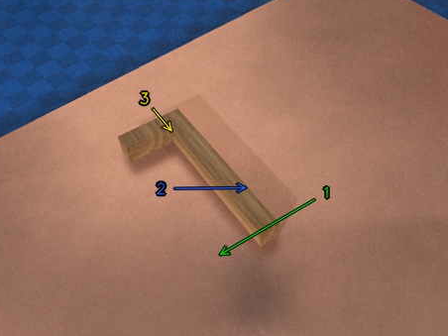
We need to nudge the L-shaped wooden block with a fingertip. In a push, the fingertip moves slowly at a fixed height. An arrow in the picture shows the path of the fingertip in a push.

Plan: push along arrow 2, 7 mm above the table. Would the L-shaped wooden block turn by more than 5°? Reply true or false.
true
